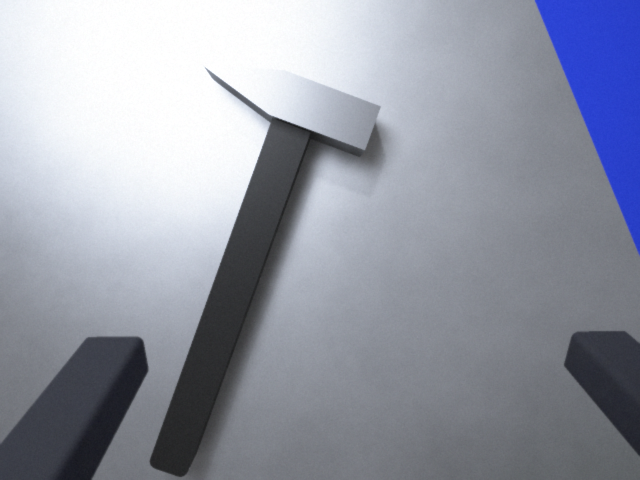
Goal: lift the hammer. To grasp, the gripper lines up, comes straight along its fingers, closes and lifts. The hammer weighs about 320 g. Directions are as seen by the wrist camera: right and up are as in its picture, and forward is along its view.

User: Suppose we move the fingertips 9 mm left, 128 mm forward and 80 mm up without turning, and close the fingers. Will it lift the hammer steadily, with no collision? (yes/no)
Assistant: yes

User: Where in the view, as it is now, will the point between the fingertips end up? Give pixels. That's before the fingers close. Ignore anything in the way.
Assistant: [318, 129]

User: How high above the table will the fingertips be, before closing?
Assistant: 12 mm
